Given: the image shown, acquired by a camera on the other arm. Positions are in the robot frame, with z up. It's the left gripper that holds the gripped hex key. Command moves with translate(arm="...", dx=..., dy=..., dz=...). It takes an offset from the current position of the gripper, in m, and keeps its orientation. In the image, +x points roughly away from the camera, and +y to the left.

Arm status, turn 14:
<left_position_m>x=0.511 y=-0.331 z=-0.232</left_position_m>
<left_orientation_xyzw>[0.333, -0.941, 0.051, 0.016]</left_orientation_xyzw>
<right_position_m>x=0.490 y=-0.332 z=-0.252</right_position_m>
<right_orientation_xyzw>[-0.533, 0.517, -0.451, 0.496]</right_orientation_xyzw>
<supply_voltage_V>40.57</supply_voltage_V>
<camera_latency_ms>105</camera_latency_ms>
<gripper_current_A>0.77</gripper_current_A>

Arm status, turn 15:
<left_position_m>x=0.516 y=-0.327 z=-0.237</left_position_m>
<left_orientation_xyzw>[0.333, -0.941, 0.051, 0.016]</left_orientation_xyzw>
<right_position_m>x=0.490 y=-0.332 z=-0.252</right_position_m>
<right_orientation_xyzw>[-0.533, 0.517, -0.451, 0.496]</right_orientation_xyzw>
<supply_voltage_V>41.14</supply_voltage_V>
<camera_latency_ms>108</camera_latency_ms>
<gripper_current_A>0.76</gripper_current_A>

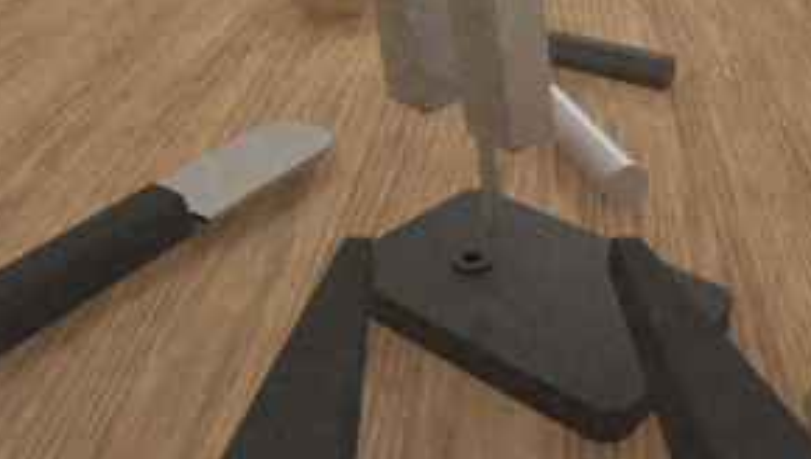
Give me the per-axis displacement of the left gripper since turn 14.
x=0.005 y=0.004 z=-0.005
